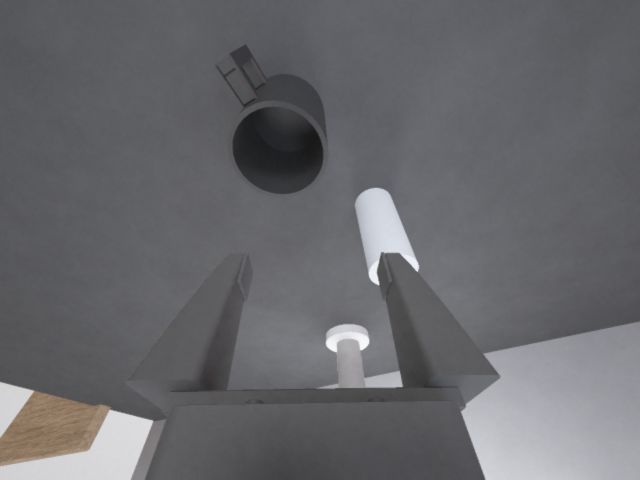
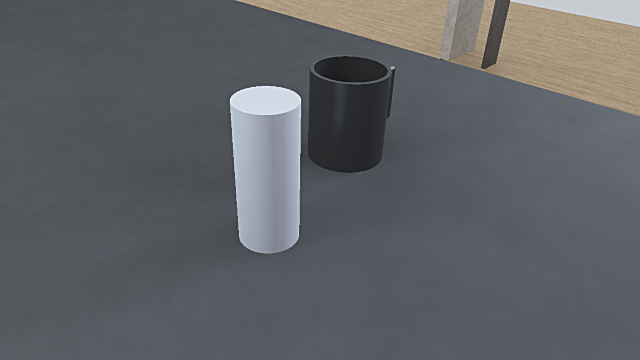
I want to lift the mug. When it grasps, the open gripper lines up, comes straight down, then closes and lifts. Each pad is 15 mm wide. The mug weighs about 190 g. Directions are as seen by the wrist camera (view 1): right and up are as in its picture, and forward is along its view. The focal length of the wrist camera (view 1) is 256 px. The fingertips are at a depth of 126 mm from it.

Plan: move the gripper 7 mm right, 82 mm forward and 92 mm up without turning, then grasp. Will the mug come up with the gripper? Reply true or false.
true

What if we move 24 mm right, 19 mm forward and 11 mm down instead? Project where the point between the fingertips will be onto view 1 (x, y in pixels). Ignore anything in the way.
(357, 278)

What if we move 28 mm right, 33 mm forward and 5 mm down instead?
(360, 265)

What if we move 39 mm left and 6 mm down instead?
(236, 273)

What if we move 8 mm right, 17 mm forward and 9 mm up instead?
(330, 244)

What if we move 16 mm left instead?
(283, 262)

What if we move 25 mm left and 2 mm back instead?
(264, 262)

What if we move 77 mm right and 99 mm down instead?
(469, 462)
